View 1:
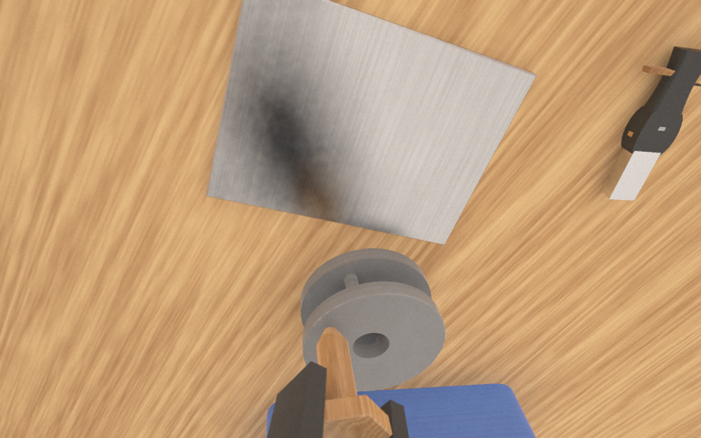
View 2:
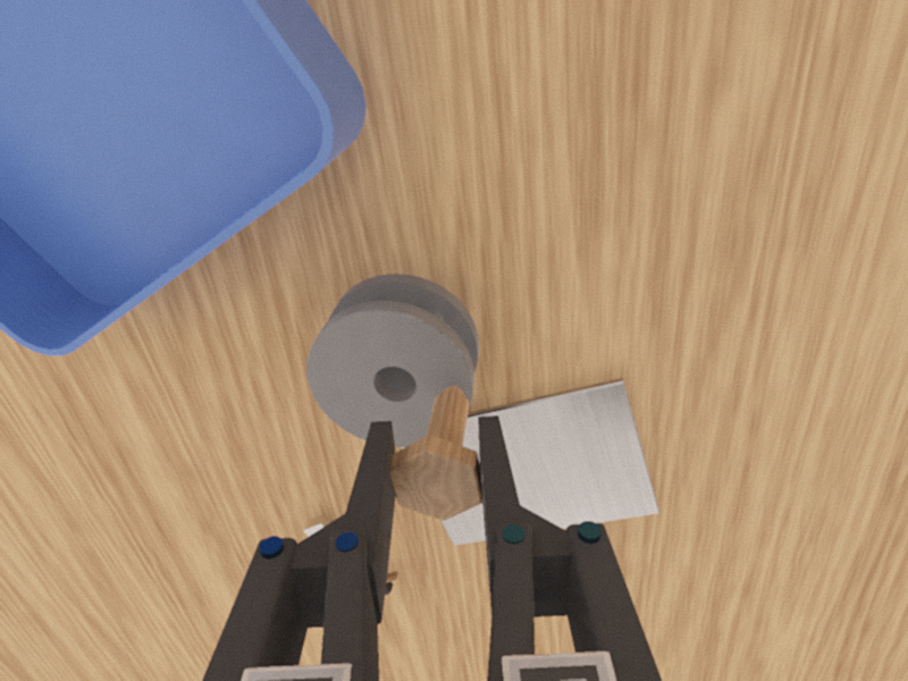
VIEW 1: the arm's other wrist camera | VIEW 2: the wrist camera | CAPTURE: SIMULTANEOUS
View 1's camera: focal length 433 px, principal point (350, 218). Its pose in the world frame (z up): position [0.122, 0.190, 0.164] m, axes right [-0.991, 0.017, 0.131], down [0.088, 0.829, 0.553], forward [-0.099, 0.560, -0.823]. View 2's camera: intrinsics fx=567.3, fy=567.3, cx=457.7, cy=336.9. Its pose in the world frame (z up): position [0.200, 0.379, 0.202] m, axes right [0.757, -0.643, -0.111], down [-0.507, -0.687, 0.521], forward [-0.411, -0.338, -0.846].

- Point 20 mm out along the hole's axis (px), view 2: (380, 425)
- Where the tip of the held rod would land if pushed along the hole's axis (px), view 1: (329, 327)

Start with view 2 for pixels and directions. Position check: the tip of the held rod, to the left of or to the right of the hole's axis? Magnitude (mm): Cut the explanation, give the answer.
Right, 18.7 mm

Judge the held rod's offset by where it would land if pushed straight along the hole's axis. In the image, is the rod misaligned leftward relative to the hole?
No
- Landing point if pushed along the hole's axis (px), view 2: (454, 387)

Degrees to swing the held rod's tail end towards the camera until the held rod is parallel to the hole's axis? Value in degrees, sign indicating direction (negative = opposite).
1
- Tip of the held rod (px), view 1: (330, 331)
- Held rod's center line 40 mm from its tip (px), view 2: (435, 487)
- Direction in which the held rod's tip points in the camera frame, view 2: [0.12, -0.54, 0.84]
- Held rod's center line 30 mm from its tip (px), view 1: (341, 408)

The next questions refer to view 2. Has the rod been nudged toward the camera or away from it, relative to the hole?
Toward it

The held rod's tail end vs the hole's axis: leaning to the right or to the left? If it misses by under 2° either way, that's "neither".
neither
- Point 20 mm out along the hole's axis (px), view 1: (381, 393)
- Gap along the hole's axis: 1.8 mm
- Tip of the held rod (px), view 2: (454, 391)
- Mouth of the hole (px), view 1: (371, 345)
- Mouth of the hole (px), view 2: (394, 384)

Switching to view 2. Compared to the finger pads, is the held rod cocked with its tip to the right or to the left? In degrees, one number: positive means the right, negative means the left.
8

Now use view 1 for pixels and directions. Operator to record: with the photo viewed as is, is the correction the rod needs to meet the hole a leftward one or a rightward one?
Rightward
